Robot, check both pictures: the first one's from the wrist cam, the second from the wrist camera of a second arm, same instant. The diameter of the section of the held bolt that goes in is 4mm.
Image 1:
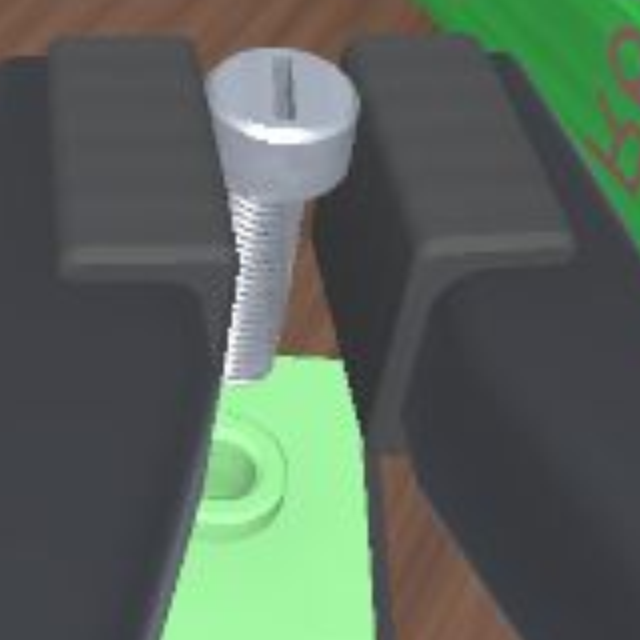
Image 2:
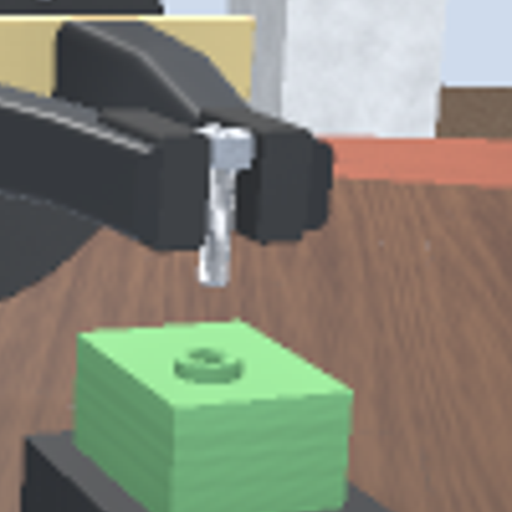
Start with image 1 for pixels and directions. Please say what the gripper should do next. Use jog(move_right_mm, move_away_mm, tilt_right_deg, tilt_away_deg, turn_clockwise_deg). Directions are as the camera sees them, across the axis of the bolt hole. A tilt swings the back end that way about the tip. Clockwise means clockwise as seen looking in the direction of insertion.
jog(0.0, 0.2, 1, -1, 0)
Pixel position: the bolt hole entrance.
[219, 462]
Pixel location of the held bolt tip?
[239, 361]
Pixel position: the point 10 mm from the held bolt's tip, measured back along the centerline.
[261, 231]
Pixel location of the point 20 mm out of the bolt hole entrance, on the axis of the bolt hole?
[266, 226]
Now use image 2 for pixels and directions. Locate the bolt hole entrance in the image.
[208, 355]
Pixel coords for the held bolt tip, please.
[212, 282]
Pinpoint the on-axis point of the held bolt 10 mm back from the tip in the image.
[217, 205]
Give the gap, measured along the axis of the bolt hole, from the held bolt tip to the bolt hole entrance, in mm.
9.6
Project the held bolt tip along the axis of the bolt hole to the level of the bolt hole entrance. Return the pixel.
[208, 355]
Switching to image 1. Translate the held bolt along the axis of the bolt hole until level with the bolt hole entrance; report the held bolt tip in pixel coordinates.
[217, 465]
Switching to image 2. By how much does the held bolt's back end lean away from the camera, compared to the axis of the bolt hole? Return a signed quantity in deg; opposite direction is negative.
0
